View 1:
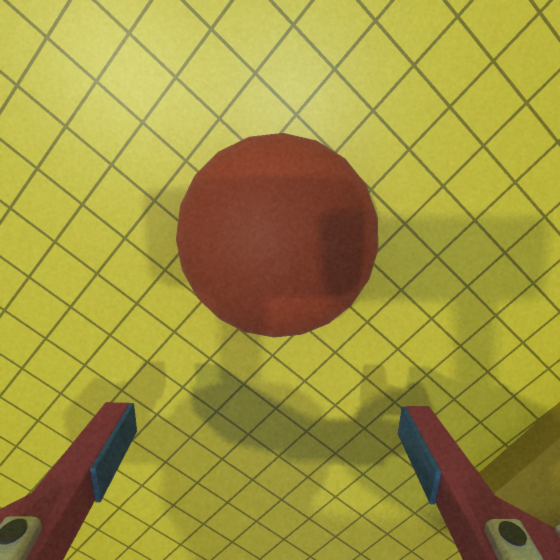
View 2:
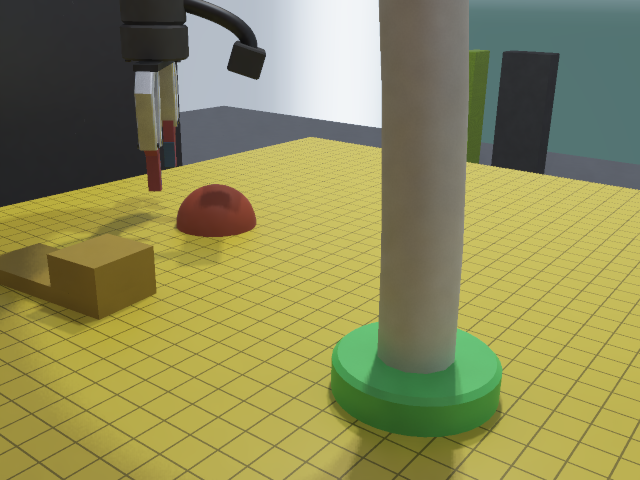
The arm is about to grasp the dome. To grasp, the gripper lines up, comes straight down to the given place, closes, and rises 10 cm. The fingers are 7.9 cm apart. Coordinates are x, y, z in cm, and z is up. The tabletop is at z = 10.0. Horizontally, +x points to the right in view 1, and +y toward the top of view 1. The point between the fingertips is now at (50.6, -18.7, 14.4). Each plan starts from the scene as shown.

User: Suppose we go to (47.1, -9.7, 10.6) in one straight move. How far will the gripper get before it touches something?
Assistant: About 4.3 cm

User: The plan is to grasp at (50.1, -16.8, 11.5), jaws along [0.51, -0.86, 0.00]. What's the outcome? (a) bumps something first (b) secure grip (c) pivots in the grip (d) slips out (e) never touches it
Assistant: a

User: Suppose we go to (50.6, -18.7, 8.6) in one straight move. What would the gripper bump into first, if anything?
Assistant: The table
